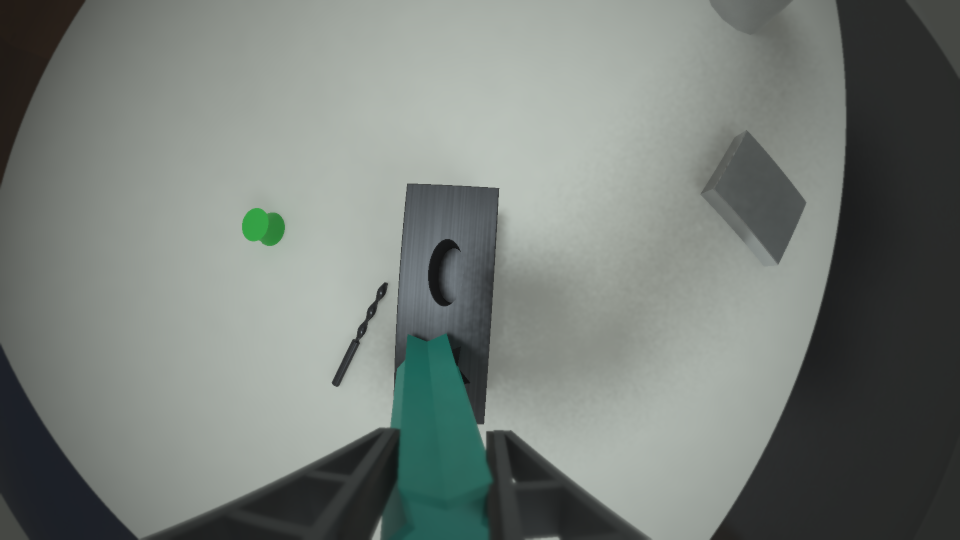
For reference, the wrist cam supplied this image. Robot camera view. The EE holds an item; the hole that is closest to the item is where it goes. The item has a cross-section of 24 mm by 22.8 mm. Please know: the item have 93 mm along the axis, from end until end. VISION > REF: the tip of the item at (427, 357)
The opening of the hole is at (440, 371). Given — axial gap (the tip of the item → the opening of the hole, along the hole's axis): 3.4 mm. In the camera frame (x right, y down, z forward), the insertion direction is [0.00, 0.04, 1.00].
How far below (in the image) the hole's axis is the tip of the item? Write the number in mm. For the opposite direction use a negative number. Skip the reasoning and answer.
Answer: -6.0
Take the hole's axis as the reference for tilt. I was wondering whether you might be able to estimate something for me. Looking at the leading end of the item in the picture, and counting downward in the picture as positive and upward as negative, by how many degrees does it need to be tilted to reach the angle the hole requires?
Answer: +8°
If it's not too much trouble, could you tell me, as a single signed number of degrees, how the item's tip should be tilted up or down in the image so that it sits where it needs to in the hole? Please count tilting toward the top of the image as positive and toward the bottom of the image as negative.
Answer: -8°
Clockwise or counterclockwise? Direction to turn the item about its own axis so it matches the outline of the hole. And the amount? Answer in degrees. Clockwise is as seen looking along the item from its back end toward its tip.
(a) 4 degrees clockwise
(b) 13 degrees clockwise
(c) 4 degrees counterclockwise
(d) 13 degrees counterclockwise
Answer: a
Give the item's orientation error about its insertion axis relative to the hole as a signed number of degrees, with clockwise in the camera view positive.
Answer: -4°
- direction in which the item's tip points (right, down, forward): [-0.16, -0.10, 0.98]
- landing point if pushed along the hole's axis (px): (428, 356)
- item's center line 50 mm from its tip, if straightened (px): (401, 393)
